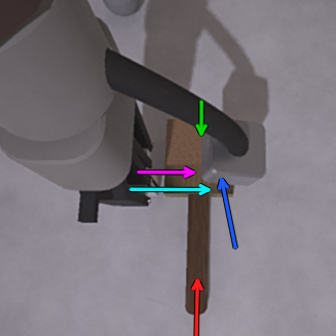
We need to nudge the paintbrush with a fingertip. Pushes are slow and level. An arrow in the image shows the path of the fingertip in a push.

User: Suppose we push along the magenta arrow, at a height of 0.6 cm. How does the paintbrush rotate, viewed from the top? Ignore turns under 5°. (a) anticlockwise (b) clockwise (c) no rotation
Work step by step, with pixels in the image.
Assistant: The push goes from (138, 172) to (193, 172).
In the image, it goes mostly right.
The center of mass is at (199, 189).
The push's line passes above the center of mass.
Pushing right, above the center of mass, turns it clockwise.
Answer: b
